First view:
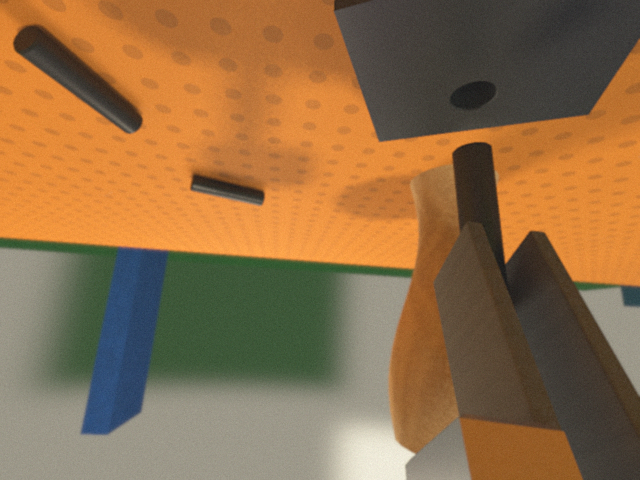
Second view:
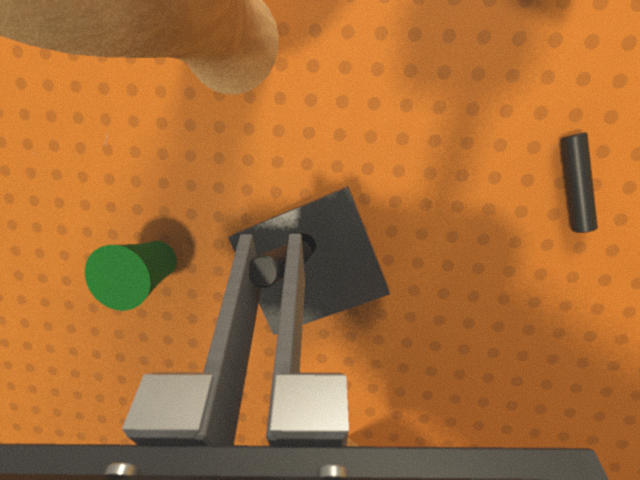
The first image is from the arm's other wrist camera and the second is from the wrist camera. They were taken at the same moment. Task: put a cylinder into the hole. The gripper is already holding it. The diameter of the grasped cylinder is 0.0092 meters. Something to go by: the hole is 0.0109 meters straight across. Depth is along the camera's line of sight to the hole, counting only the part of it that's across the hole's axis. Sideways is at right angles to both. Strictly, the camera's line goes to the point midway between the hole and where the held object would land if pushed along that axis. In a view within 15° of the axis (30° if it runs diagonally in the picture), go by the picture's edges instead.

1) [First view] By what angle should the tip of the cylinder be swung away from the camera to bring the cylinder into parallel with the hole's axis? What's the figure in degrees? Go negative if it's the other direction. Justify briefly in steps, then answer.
If it were straight, the cylinder would be seen about 62° from end-on
It's seen about 70° from end-on
Its tail end leans 70 - 62 = 8° away from the camera, so its tip points toward the camera
=> 8
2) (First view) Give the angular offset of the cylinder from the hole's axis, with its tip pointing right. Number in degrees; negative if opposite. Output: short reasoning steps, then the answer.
Tip at (471, 148)
10 mm back along its center line: (475, 187)
If it were straight, that would be at (473, 185)
The difference has a component of 1.8 px right
At about 4.52 px/mm, that's 1.8 / 4.52 = 0.4 mm
Its tail end leans asin(0.4 / 10) = 2° that way, so its tip points left
=> -2
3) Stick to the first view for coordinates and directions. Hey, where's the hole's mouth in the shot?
(473, 96)
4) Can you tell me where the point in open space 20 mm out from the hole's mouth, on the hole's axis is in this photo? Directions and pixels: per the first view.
(477, 167)
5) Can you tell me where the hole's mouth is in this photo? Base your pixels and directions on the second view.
(303, 246)
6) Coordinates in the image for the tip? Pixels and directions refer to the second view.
(300, 251)
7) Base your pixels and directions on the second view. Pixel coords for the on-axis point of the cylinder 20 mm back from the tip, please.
(285, 259)
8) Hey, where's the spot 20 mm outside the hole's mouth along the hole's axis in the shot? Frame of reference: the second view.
(295, 258)
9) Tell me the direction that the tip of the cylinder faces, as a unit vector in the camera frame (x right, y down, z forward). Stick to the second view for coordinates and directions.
[0.20, -0.10, 0.98]
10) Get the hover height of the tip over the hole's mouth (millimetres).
14.3 mm
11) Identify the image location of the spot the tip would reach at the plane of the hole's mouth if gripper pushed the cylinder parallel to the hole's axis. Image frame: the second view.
(305, 244)
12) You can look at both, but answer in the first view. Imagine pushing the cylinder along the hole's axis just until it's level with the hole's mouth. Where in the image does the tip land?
(468, 99)
